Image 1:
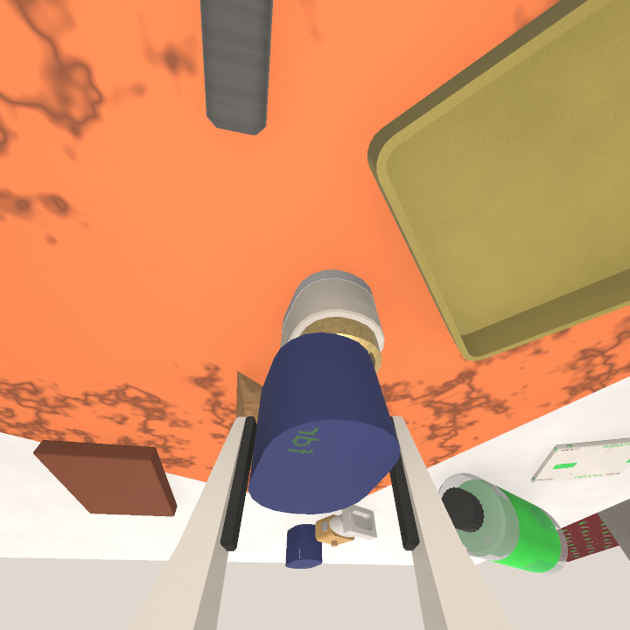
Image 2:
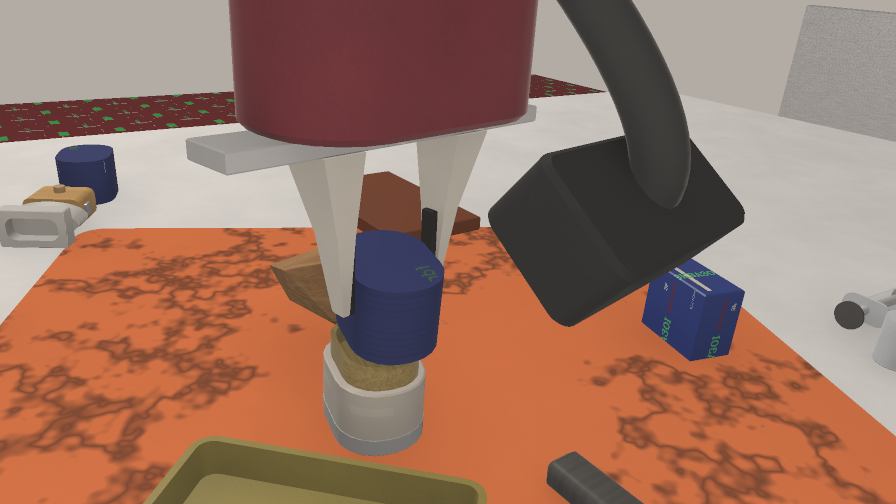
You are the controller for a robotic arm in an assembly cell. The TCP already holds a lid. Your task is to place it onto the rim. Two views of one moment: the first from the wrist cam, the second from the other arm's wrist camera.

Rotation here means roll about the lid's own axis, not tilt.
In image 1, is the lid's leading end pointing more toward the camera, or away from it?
Away

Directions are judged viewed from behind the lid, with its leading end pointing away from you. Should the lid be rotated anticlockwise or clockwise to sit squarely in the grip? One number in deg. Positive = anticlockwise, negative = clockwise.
21

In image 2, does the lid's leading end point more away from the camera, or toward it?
Away

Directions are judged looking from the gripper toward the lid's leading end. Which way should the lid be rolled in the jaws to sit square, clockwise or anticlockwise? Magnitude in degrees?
Anticlockwise, 21 degrees

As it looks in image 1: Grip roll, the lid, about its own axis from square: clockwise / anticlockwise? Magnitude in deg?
Clockwise, 21 degrees
